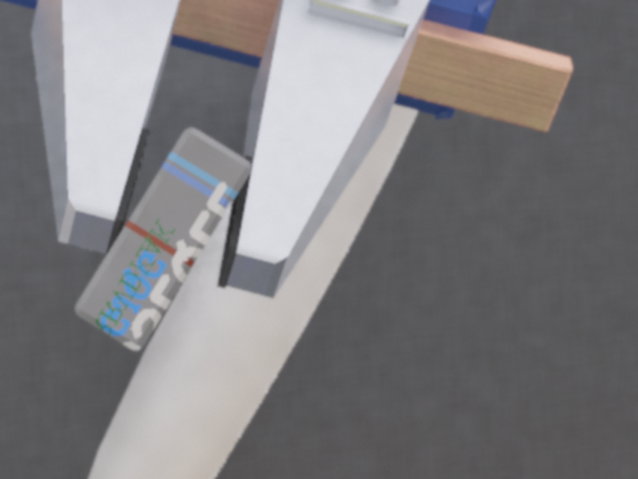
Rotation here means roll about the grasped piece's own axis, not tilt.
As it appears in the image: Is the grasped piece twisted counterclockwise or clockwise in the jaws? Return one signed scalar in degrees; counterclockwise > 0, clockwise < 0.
-17
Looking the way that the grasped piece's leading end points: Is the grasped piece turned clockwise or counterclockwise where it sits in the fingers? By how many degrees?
Counterclockwise, 17°
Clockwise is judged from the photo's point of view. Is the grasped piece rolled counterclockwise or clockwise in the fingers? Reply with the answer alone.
Clockwise
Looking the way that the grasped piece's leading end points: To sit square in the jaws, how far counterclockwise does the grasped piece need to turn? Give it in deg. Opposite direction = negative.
-17
